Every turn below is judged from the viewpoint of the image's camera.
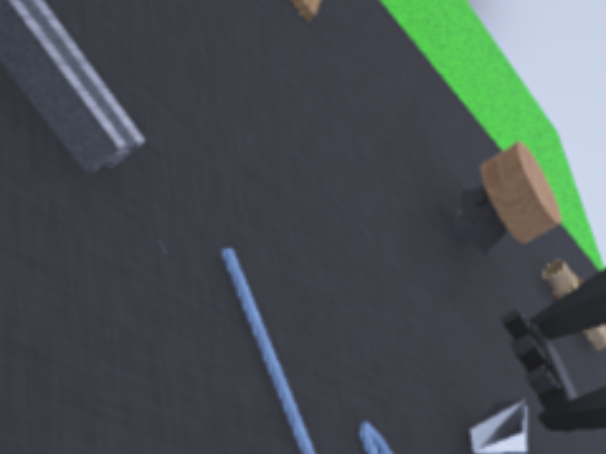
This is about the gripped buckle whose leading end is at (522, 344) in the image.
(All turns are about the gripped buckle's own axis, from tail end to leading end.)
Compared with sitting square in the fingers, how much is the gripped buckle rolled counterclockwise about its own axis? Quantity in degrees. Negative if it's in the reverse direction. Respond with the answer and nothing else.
+12
